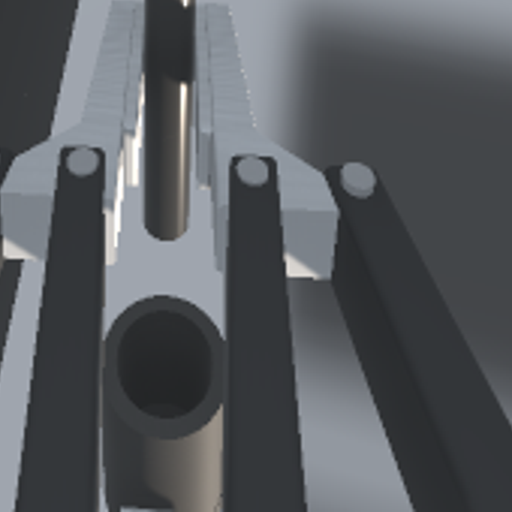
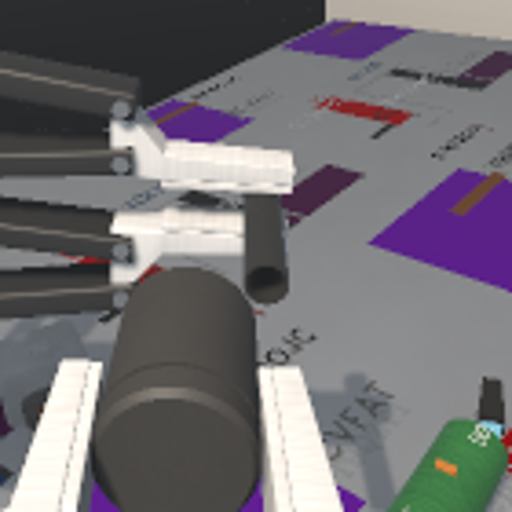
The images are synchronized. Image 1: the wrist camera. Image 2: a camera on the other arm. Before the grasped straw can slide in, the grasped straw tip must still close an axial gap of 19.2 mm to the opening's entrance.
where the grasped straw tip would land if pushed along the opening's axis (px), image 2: (269, 333)
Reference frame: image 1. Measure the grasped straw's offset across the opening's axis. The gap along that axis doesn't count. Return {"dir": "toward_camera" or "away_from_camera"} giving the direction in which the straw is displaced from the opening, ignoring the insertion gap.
{"dir": "away_from_camera"}
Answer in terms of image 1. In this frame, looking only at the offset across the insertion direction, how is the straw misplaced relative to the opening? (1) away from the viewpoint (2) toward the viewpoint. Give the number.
1
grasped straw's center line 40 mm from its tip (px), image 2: (261, 208)
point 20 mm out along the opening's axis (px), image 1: (165, 290)
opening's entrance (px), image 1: (164, 360)
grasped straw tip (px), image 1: (165, 219)
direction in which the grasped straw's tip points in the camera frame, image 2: [-0.09, 0.30, -0.95]
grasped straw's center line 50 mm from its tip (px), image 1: (169, 28)
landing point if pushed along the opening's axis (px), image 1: (165, 283)
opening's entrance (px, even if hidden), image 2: (188, 327)
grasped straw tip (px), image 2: (266, 284)
